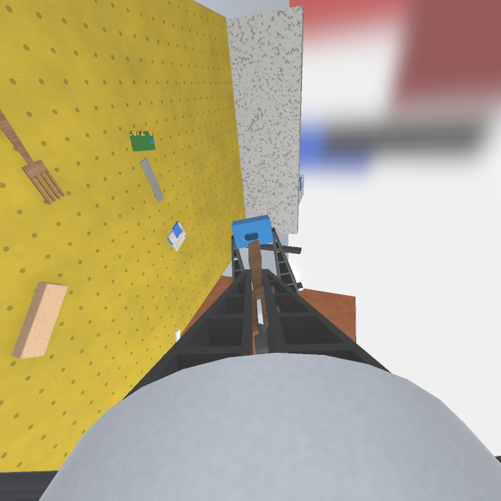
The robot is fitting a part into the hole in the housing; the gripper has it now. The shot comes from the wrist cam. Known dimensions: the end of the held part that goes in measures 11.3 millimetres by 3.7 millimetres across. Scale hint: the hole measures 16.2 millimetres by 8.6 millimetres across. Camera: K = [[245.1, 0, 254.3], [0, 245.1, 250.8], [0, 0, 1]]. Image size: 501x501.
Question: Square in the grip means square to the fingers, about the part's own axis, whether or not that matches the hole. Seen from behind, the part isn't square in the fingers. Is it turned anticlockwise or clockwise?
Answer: anticlockwise

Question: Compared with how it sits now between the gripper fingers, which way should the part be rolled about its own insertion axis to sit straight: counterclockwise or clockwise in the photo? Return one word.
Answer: clockwise

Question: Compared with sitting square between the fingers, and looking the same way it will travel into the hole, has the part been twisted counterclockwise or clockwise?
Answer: counterclockwise

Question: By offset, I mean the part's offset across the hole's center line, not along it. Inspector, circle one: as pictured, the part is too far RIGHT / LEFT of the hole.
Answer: Right

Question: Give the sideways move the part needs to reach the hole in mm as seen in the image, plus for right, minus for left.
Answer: -2 mm

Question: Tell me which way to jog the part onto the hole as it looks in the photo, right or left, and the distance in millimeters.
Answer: Left, 2 millimeters

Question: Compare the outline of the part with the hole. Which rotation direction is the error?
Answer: Counterclockwise

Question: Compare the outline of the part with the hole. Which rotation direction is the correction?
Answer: Clockwise
